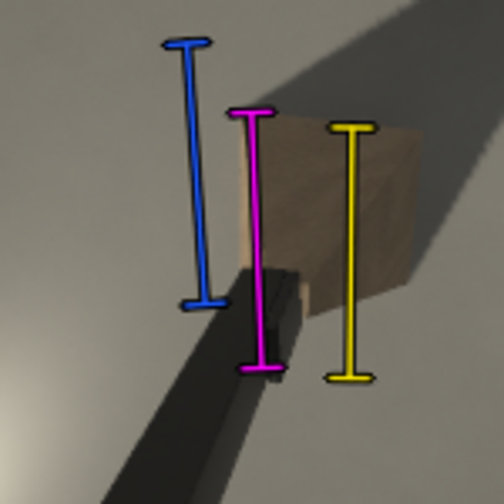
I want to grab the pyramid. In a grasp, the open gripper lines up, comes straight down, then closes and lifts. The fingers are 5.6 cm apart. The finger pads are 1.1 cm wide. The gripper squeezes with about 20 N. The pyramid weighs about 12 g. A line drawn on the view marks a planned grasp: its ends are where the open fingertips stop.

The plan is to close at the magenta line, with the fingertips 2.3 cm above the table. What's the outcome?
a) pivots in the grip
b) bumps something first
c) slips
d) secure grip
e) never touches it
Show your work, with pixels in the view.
Open fingertips: (261, 368) and (251, 112)
Way in: clear.
The fingers overlap it by 1.1 cm from their tips.
Width at the pads: 1.6 cm
Once gripped, the pads press on it about 25° from head-on.
Weight: about 12 g
Center of mass: (317, 226), 0.6 cm horizontally from the middle of where it's gripped
The pads can hold that.
Answer: d
